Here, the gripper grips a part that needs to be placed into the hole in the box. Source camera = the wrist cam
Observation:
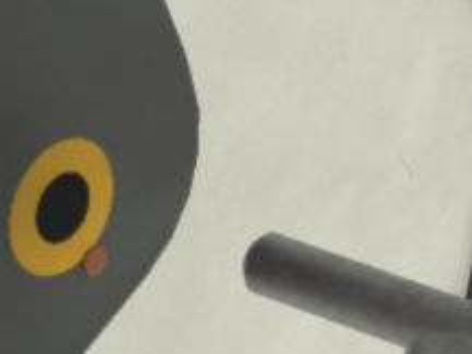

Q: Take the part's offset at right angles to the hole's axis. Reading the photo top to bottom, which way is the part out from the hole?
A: Toward the top
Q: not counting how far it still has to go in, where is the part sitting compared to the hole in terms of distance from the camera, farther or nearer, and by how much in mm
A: farther, 4 mm
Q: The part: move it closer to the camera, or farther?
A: Closer
